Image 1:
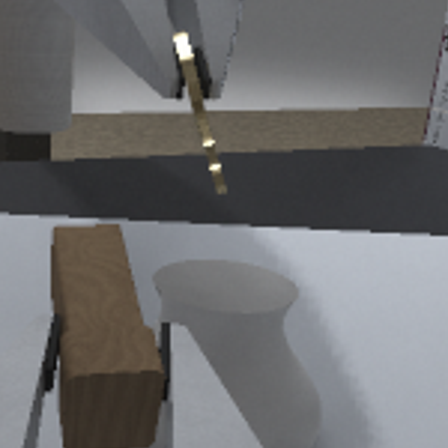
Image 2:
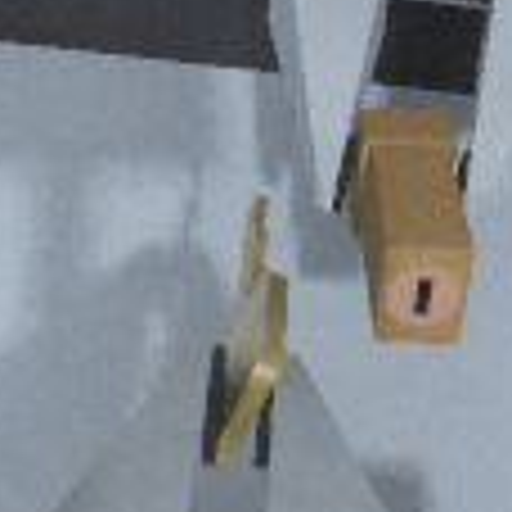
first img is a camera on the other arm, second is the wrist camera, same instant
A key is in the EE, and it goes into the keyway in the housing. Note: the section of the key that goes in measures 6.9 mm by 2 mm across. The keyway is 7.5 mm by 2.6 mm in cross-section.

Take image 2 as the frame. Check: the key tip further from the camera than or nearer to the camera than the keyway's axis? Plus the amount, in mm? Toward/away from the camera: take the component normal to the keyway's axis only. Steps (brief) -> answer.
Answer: Image 2: tip at x=259, y=200, keyway at x=423, y=296
Image 1: tip at x=221, y=189, keyway at x=84, y=260
Let g be the gap along the axis, d the offset away from image 2's camera, and s the offset to the right in image 2
s ≈ -25.2 mm
In image 2 it looks -20.1 mm out along the axis: 0.6 g + 0.79 d + 0.07 s = -20.1
In image 1 it looks 9.8 mm out along the axis: 0.65 g - 0.7 d + 0.28 s = 9.8
Solving: g = 0.5 mm, d = -23.6 mm
=> nearer, 23.6 mm
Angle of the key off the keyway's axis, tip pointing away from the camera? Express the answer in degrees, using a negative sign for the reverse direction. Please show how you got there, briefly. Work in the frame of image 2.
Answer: Tip at x=259, y=200
50 mm back along its center line: x=241, y=399
If it were straight, that would be at x=264, y=405
The difference has a component of 7.8 px nearer to the camera
At about 5.82 px/mm, that's 7.8 / 5.82 = 1.3 mm
Its rear end leans asin(1.3 / 50) = 1° that way, so its tip points further from the camera
=> 1
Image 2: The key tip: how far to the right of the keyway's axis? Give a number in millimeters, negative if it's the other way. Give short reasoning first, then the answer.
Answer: Tip at x=259, y=200, keyway at x=423, y=296
Gap along the axis ≈ 0.5 mm
Pushed straight in, it lands at x=259, y=198
Its miss has a component of 151.8 px to the left
Scale that way ≈ 6.01 px/mm
Offset = 151.8 / 6.01 = 25.3 mm
=> -25.3
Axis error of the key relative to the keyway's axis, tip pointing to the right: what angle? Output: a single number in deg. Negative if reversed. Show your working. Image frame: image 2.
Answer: Tip at x=259, y=200
50 mm back along its center line: x=241, y=399
If it were straight, that would be at x=264, y=405
The difference has a component of 22.6 px to the left
At about 7.55 px/mm, that's 22.6 / 7.55 = 3.0 mm
Its rear end leans asin(3.0 / 50) = 3° that way, so its tip points to the right
=> 3
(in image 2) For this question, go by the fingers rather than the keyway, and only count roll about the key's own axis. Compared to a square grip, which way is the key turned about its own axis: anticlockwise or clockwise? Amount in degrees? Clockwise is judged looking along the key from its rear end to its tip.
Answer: Hard to tell from this view: somewhere between 32° clockwise and 3° clockwise. A closer look or another angle would help.
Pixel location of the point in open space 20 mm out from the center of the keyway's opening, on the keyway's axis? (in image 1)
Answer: x=74, y=207
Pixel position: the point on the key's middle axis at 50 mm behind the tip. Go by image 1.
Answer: x=189, y=73
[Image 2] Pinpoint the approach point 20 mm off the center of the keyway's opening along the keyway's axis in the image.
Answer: x=437, y=371
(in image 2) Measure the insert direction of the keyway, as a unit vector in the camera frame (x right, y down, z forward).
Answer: [-0.01, -0.63, 0.78]
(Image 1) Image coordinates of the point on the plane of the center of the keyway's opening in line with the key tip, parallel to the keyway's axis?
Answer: x=221, y=190
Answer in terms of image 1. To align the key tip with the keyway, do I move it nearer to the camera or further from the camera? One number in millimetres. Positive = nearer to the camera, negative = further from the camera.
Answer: -8.3
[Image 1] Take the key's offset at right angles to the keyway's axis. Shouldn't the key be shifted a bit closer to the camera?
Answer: No
